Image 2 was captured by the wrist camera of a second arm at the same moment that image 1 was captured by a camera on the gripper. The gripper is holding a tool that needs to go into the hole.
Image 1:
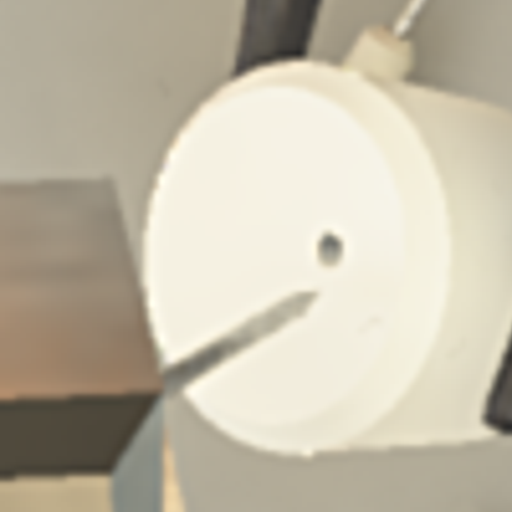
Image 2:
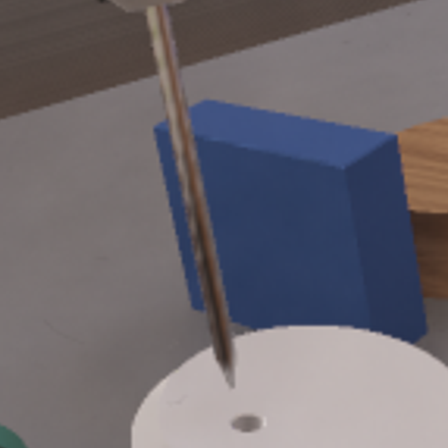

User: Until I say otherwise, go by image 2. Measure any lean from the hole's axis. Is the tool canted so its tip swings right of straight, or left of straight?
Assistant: Right
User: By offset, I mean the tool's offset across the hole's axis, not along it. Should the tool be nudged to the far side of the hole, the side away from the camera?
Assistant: No
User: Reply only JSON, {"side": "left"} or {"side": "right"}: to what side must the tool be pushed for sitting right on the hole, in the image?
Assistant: {"side": "right"}
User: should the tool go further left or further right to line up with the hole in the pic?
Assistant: further right
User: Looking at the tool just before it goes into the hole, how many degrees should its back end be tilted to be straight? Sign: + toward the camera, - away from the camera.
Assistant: +18°
